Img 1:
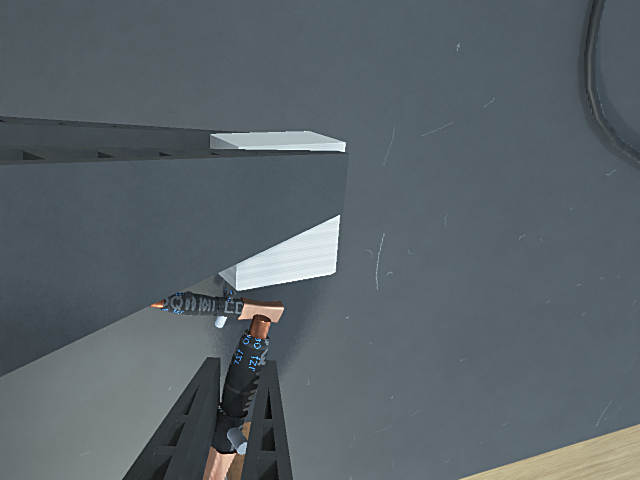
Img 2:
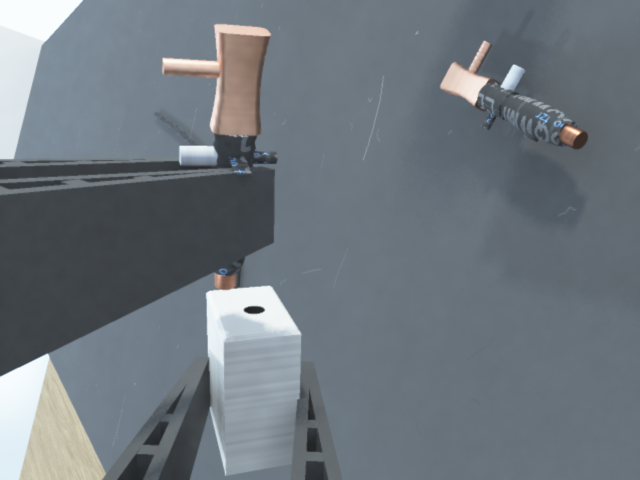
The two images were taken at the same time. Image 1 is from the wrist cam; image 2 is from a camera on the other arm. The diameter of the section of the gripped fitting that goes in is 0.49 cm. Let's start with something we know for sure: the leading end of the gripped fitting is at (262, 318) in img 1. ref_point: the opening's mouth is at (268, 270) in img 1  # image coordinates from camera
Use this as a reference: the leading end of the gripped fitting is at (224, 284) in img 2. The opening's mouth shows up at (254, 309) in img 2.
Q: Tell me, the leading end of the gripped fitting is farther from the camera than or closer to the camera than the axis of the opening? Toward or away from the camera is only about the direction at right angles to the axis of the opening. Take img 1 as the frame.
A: closer

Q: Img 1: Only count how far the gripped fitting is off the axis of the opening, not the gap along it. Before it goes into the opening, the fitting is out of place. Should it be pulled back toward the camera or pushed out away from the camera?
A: Pushed out

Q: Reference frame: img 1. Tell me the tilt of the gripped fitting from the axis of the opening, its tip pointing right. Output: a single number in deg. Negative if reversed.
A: +15

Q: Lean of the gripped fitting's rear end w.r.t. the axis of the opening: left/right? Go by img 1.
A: left
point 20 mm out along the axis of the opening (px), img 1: (265, 337)
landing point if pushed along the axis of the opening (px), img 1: (263, 284)
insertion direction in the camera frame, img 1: [0.06, -0.94, -0.33]
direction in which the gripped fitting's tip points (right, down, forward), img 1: [0.31, -0.93, -0.20]
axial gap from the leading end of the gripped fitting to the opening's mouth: 9.4 mm
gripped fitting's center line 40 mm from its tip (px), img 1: (219, 451)

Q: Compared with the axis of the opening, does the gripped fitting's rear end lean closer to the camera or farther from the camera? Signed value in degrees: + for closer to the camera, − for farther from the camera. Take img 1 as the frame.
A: +6

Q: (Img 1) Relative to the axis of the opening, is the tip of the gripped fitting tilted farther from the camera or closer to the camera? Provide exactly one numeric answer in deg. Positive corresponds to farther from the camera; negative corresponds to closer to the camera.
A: +6

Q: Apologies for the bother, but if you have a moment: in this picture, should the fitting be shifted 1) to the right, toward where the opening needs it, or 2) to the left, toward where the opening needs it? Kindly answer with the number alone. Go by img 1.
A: 1
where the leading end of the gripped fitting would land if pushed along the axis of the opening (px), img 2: (225, 322)

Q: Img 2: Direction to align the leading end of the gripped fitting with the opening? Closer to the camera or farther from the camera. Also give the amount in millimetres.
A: farther, 6.6 mm

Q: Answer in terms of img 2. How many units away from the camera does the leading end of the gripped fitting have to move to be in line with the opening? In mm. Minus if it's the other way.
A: +6.6
